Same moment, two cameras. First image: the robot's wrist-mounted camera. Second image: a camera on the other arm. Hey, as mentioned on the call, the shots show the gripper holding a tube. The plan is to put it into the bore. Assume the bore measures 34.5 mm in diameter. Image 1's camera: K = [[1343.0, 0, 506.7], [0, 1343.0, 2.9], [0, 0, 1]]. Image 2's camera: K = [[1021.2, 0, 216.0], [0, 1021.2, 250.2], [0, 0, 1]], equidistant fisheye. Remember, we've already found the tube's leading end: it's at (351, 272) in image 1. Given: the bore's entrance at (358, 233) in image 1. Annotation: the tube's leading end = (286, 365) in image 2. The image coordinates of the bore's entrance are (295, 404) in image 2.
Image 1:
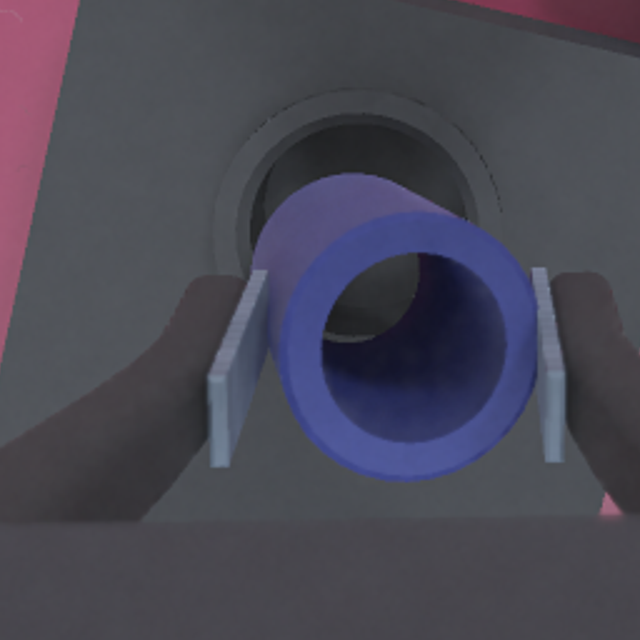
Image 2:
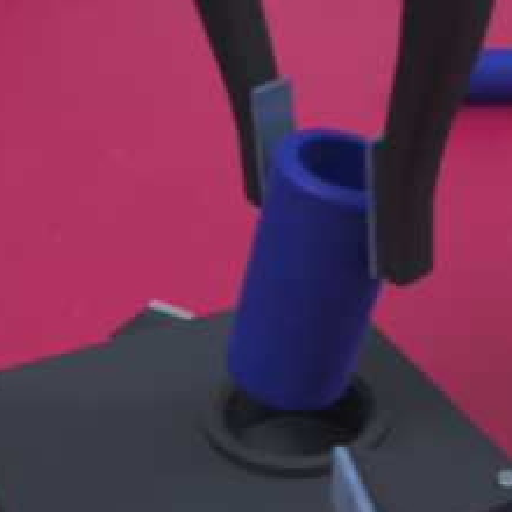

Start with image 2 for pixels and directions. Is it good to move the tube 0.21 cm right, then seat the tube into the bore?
Not yet. Swing the tube's back end 13 deg left and 5 deg away from the camera, pivoting on its leading end. Then make that move, and guide it straight in.
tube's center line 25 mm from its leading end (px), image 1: (375, 301)
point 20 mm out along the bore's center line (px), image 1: (347, 268)
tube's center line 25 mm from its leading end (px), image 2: (312, 279)
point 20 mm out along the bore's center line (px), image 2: (295, 335)
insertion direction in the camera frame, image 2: [0.04, 0.87, 0.50]
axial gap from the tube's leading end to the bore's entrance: 1.28 cm
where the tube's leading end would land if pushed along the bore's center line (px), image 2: (287, 408)
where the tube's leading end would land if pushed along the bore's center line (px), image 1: (357, 250)

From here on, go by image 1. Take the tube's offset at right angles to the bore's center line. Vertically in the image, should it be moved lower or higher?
Higher

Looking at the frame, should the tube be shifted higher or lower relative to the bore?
Higher

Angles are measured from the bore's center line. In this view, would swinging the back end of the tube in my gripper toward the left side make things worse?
No

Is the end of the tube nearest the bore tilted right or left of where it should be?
left
